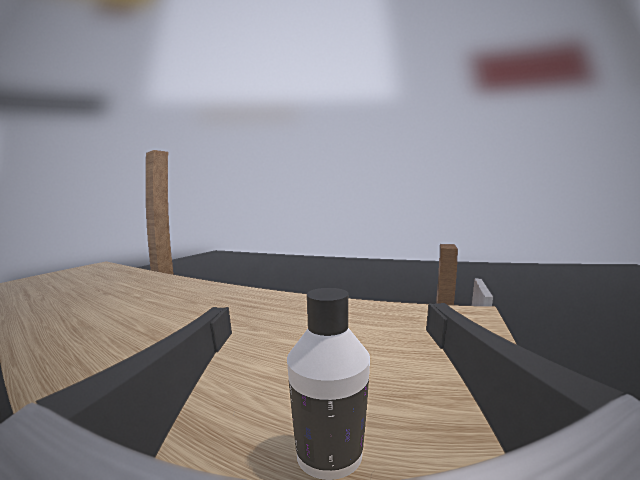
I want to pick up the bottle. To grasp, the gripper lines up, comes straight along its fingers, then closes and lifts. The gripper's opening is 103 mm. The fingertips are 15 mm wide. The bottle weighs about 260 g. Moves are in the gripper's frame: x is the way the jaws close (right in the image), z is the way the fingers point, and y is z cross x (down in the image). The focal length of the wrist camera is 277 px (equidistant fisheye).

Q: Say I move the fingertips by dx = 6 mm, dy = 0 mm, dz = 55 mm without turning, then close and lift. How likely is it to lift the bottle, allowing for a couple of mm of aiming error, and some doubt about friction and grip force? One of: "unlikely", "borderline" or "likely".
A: likely

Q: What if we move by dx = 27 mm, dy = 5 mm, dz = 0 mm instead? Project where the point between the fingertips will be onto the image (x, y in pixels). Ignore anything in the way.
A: (382, 328)

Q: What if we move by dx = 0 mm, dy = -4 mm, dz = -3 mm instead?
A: (328, 316)
